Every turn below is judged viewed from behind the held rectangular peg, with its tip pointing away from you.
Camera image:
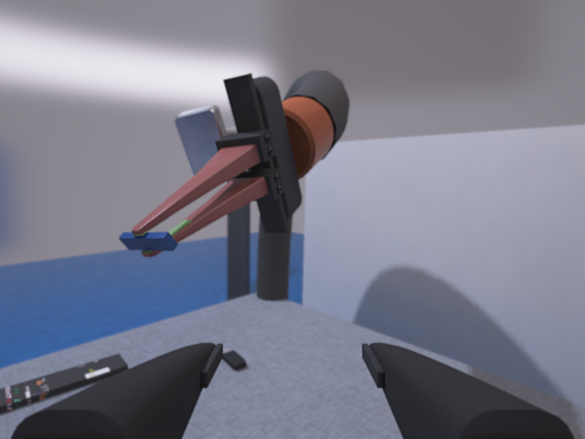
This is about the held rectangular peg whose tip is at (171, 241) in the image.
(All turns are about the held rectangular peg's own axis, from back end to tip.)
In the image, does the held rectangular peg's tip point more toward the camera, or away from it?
Toward

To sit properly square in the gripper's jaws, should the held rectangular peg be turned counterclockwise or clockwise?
Counterclockwise

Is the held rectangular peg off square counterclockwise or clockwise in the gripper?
Clockwise
